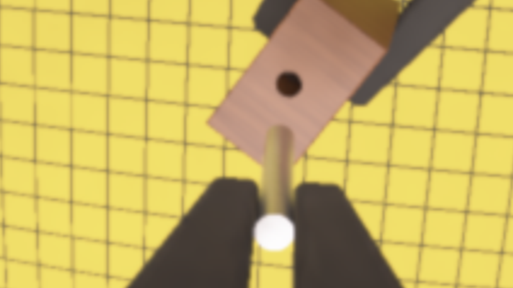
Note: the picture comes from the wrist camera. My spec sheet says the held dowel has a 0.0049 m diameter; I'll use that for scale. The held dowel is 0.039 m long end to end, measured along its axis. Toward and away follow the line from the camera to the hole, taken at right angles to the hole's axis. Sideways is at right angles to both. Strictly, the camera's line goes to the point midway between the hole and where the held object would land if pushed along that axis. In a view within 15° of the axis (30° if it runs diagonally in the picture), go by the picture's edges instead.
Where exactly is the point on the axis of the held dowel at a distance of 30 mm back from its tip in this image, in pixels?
(275,206)
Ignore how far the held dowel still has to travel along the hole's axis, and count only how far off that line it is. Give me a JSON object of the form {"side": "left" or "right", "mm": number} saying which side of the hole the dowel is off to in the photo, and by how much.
{"side": "right", "mm": 4}
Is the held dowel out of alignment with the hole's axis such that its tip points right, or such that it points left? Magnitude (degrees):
left, 8 deg
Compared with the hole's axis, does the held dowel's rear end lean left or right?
right
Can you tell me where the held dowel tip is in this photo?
(279,138)
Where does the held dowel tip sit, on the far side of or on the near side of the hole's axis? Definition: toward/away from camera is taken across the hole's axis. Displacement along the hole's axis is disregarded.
far side
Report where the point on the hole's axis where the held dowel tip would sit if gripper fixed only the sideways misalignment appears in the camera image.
(268,114)
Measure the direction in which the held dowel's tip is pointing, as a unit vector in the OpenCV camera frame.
[0.02, -0.20, 0.98]
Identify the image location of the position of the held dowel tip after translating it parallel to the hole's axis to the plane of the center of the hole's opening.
(298,105)
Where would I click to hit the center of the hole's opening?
(288,84)
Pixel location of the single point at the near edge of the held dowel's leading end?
(287,126)
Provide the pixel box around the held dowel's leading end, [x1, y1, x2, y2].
[265, 124, 294, 152]
